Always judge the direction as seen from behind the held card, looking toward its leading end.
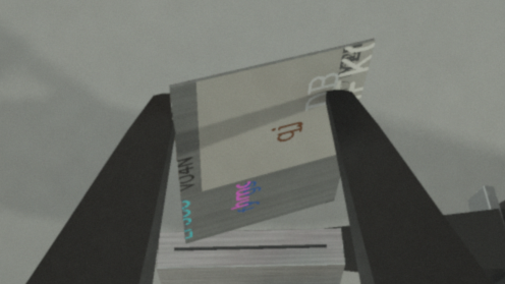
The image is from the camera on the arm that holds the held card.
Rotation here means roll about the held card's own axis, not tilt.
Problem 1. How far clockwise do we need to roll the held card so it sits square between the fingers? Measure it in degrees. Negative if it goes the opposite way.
17
